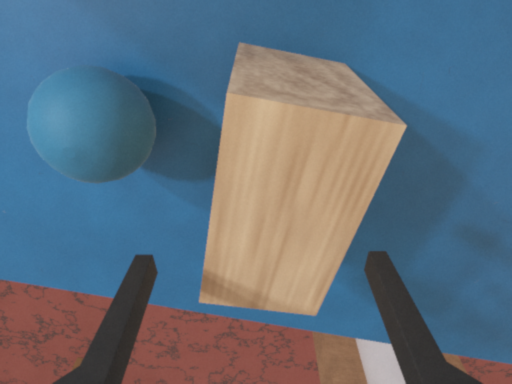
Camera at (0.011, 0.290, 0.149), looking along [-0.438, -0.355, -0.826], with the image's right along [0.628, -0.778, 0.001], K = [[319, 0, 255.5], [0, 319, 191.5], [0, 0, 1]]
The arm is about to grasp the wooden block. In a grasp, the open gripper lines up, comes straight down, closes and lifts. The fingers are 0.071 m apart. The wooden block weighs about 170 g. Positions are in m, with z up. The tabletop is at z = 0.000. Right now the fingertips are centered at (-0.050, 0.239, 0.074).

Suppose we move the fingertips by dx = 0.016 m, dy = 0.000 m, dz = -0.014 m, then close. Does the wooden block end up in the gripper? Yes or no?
Yes

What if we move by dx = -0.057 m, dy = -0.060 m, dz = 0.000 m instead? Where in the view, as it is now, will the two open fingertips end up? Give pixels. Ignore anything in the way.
(208, 383) and (355, 381)

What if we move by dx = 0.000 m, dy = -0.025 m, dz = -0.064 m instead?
(228, 194) and (362, 192)

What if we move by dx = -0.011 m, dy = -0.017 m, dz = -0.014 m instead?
(188, 271) and (362, 269)
